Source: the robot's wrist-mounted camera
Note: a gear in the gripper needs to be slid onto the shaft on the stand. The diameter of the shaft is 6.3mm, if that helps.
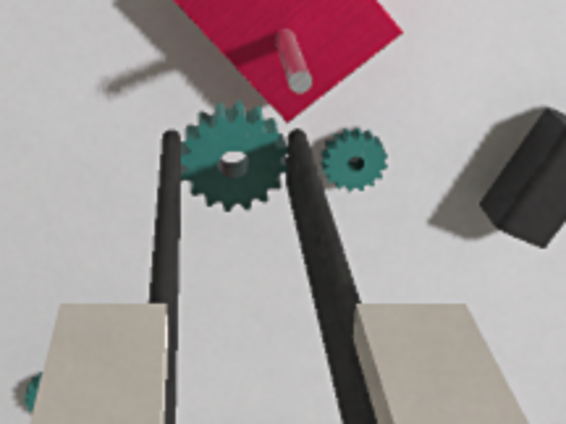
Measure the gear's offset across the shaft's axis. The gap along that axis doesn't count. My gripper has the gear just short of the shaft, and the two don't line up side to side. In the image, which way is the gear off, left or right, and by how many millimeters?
Left, 20.0 mm
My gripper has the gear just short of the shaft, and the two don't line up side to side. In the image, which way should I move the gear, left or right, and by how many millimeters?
Right, 20.0 mm
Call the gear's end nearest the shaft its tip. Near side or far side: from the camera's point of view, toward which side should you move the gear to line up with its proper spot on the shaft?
Far side
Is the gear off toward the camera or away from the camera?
toward the camera
